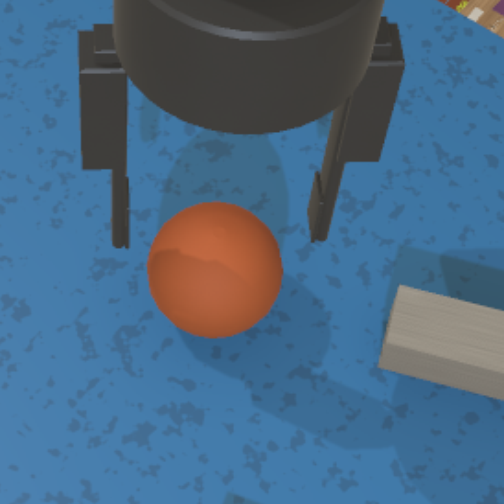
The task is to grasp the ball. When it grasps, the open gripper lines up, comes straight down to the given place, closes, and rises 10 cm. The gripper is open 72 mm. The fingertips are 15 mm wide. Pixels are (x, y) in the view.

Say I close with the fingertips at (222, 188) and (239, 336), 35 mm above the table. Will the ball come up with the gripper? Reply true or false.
true
